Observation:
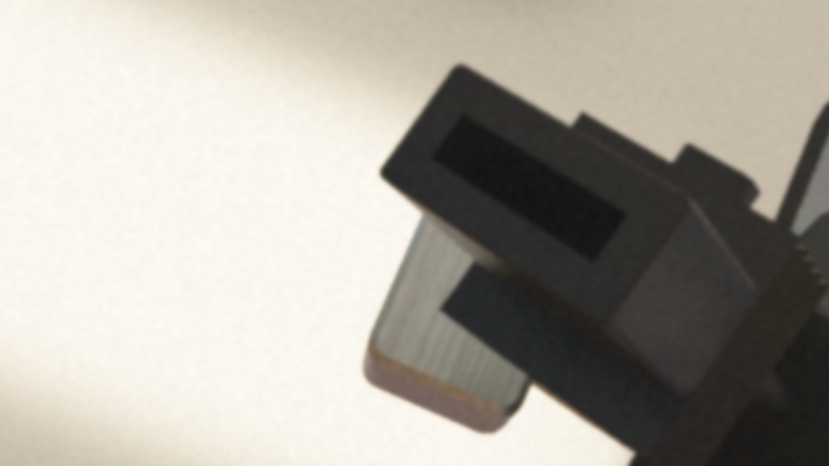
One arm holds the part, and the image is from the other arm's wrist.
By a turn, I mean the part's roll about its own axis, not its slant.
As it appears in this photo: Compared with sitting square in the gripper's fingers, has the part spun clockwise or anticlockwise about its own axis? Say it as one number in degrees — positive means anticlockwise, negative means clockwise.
-13
